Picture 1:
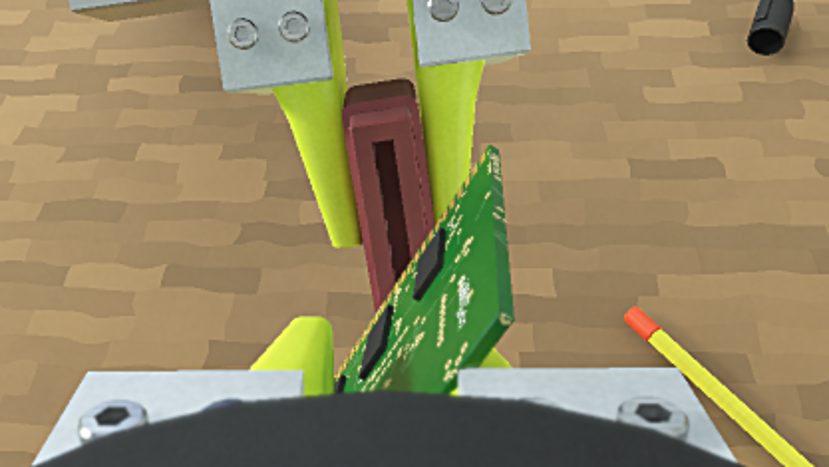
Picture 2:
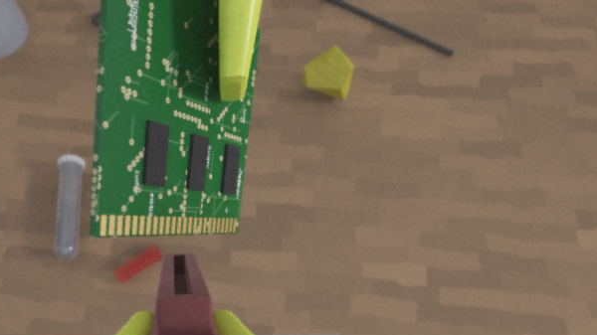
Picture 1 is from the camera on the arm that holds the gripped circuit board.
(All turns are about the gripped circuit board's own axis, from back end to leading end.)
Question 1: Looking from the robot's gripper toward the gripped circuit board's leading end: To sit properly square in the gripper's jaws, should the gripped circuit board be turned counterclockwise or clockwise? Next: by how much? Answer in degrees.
30 degrees counterclockwise
